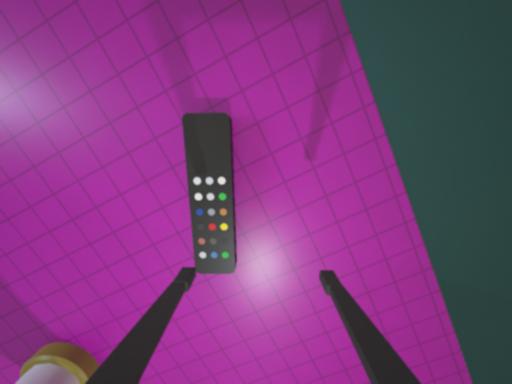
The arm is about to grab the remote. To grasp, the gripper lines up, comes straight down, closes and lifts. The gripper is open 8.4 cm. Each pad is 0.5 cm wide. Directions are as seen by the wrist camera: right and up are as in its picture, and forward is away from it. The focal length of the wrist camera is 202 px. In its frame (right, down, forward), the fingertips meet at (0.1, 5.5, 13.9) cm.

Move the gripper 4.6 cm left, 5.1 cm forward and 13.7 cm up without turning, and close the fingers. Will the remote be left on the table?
Yes.

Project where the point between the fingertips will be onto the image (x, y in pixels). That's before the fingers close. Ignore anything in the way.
(207, 105)

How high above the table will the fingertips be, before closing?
1.0 cm

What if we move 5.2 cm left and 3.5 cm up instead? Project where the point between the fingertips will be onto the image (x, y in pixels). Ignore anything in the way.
(182, 222)

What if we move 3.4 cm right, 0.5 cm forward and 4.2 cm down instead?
(305, 328)
